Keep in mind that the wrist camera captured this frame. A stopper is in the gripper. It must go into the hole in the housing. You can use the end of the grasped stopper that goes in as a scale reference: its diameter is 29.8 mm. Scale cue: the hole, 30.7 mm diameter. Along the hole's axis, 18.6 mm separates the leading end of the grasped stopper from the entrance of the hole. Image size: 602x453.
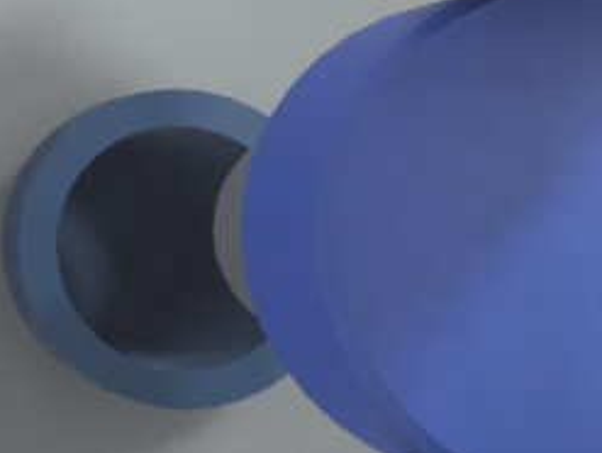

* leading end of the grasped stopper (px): (324, 232)
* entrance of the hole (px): (180, 247)
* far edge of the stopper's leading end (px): (437, 238)
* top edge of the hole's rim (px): (182, 126)
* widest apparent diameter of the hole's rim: 252 px
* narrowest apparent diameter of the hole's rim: 241 px
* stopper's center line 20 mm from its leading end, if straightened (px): (457, 236)
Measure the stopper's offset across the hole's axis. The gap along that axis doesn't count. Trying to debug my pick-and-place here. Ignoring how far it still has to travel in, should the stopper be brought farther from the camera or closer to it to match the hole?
Closer
